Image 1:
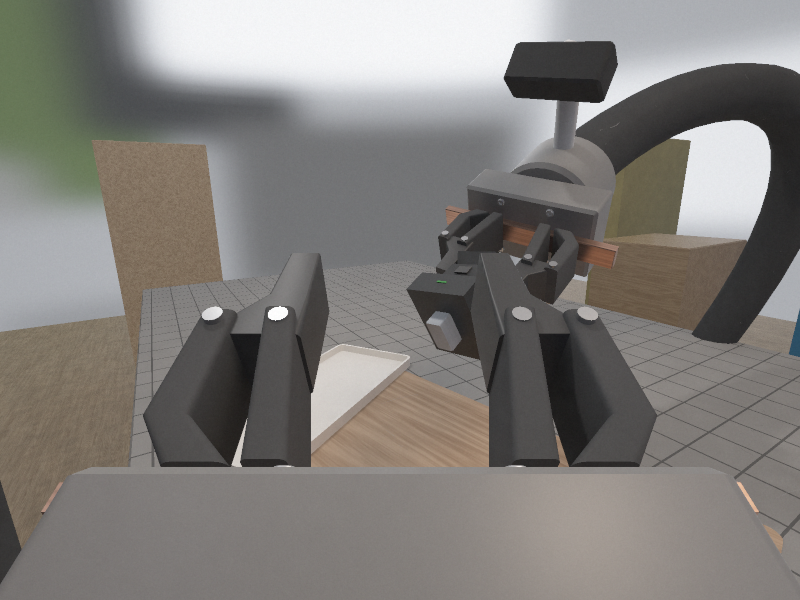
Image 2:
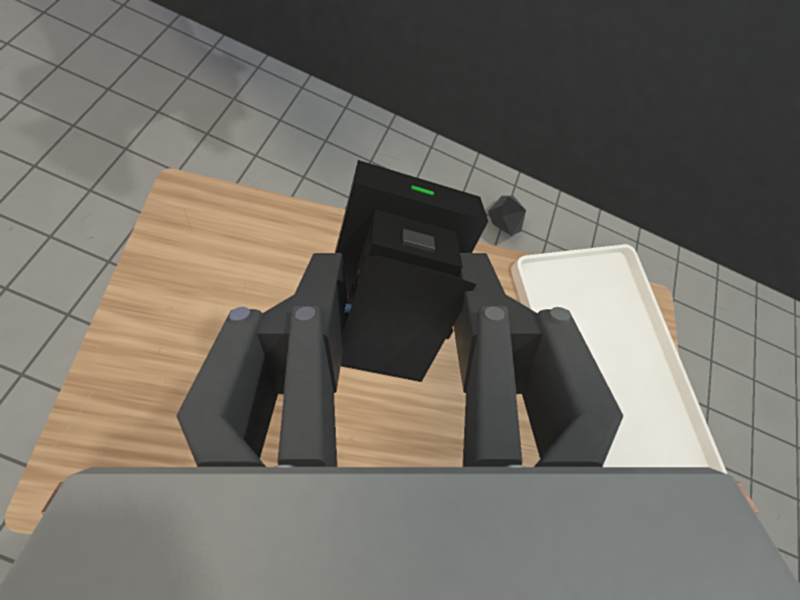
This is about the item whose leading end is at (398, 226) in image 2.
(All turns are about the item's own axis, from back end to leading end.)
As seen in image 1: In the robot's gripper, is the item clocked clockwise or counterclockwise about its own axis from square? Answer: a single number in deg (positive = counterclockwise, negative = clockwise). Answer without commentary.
17
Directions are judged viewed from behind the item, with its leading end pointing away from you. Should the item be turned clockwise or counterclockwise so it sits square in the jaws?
Counterclockwise
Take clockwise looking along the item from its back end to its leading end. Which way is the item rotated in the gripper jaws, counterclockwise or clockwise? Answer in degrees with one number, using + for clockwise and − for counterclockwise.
17
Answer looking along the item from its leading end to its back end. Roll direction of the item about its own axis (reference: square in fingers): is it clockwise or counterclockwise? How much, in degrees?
17 deg counterclockwise
